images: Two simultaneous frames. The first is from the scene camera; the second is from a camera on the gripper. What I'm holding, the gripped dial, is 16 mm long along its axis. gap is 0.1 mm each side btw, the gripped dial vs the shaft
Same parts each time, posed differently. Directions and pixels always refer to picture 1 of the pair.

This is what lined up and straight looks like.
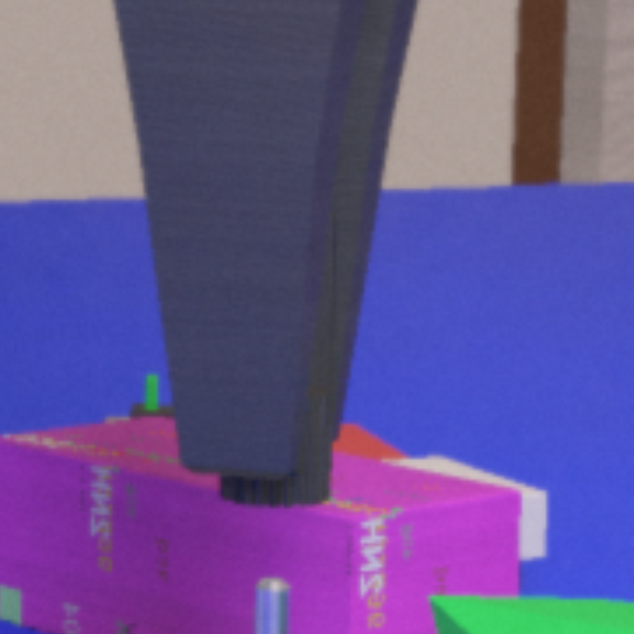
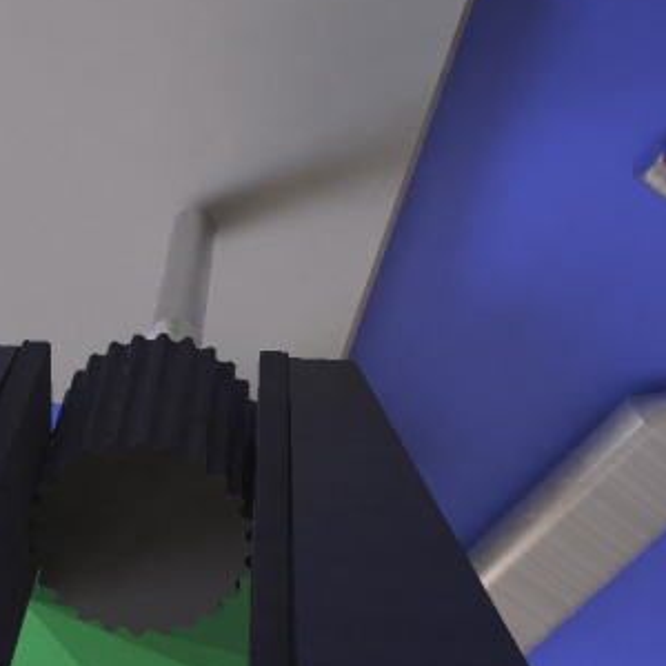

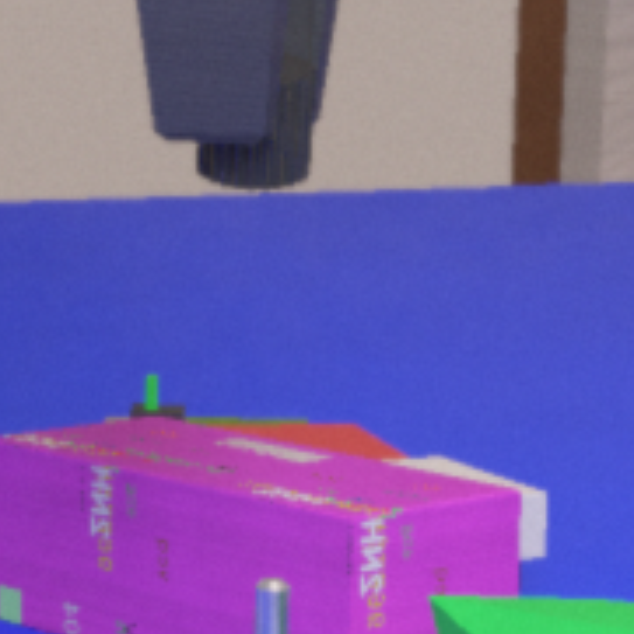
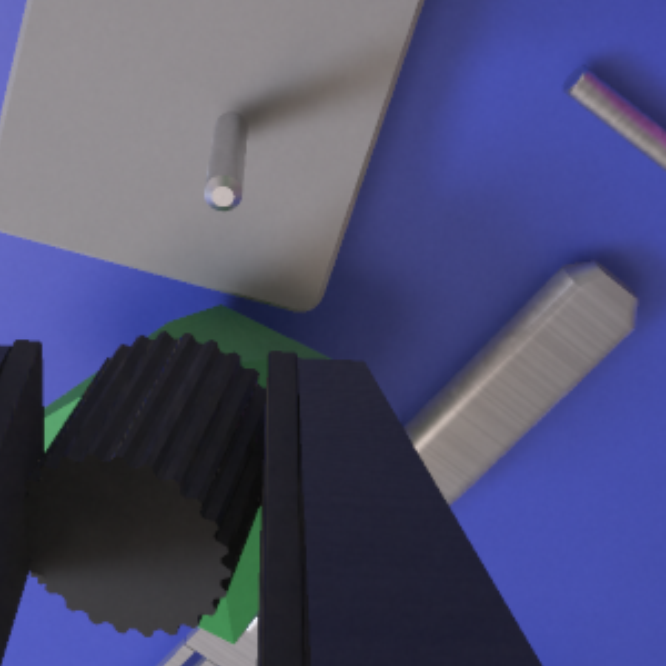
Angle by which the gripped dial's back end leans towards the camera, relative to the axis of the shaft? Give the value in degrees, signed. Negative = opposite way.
14

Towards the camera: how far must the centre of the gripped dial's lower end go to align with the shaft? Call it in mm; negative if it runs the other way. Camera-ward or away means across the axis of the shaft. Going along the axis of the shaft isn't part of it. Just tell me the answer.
0.8

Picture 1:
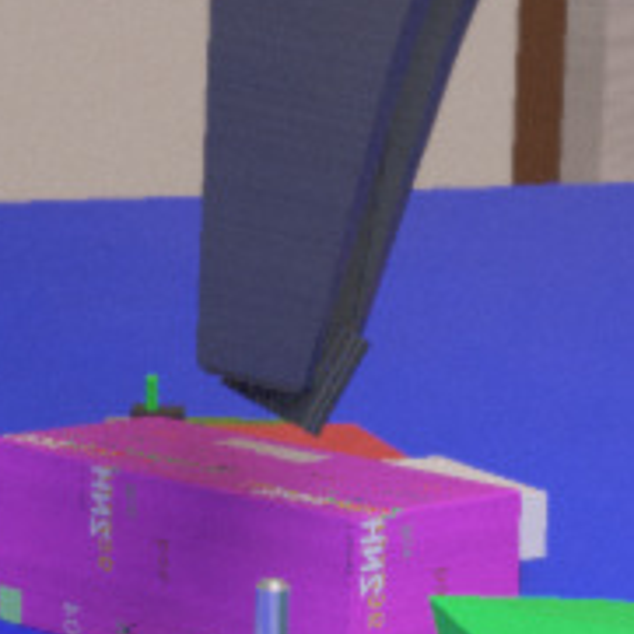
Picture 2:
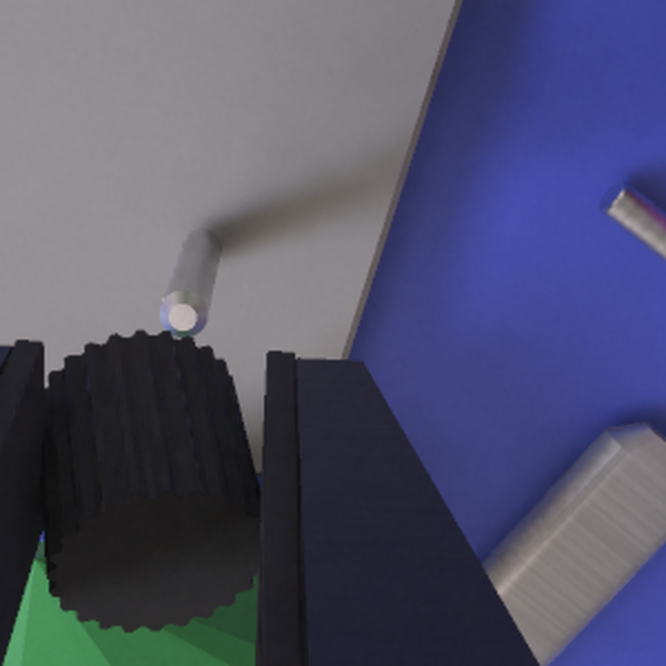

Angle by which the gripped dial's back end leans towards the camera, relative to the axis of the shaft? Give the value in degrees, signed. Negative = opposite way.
-8

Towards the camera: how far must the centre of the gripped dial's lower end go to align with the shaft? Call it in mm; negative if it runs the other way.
-1.4

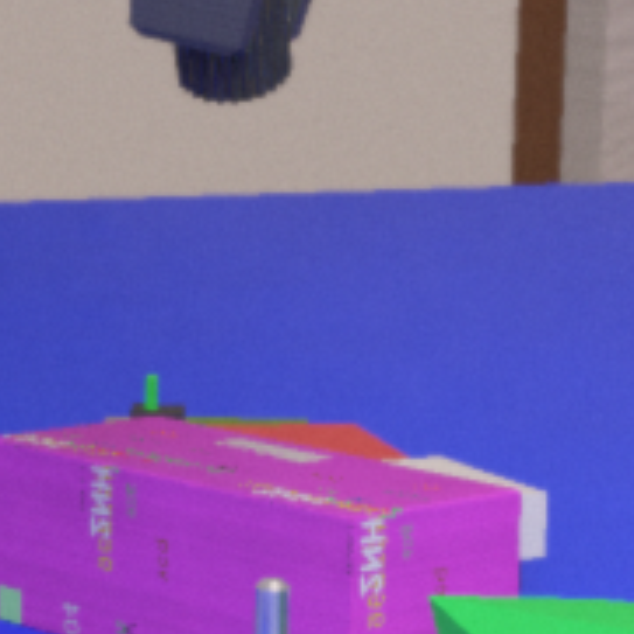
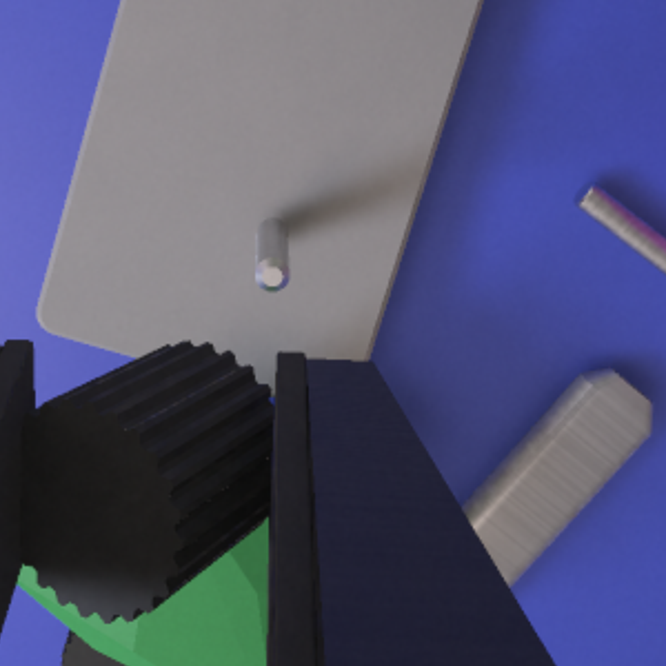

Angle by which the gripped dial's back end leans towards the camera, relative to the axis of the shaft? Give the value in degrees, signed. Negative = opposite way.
28

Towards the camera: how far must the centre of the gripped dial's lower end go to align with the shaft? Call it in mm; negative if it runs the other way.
-4.1

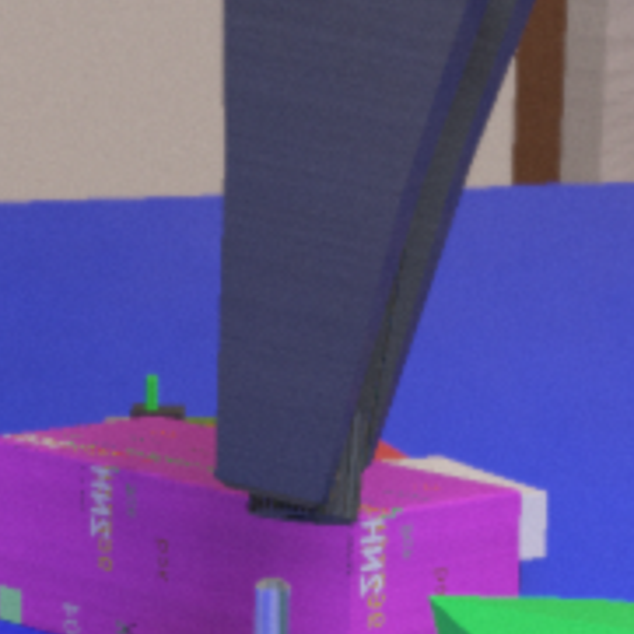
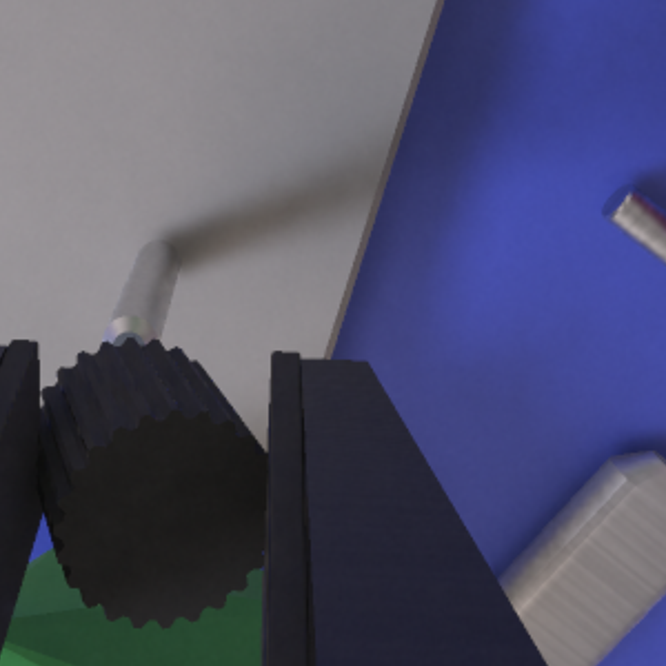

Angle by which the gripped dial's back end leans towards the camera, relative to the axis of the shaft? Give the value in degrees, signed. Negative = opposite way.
-18

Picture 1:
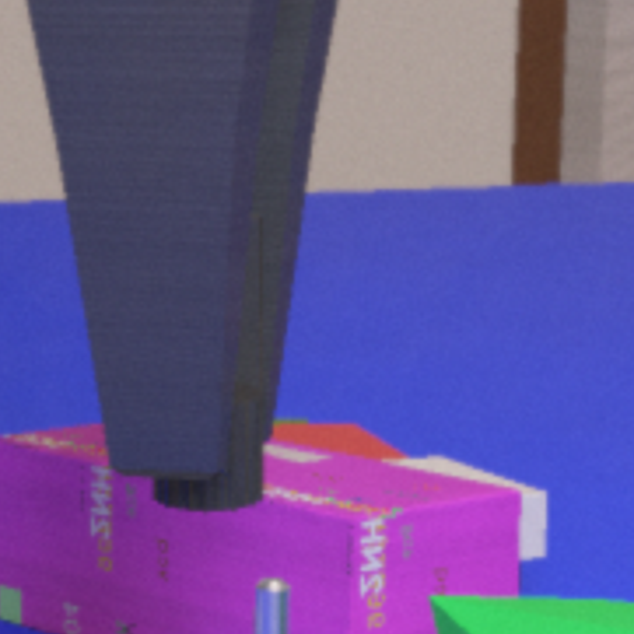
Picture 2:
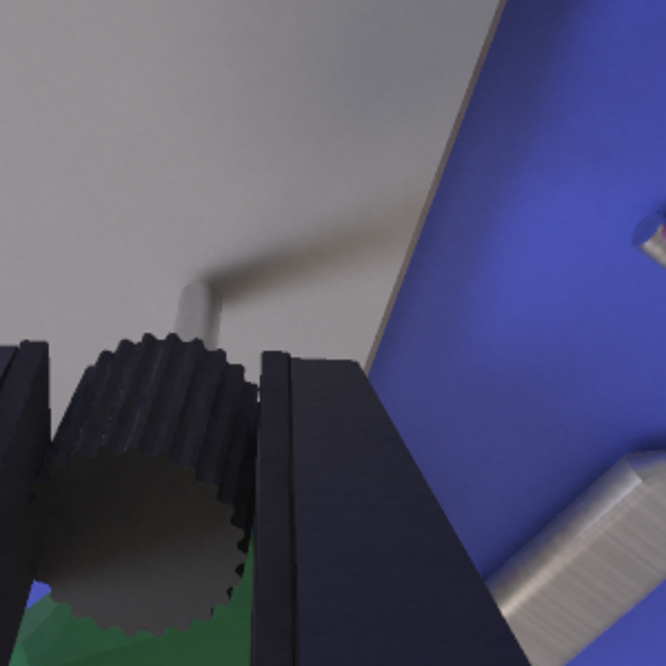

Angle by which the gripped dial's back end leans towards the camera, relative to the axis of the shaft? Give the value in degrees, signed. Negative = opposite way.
5

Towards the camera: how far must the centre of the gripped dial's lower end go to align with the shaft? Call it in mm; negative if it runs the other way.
2.5
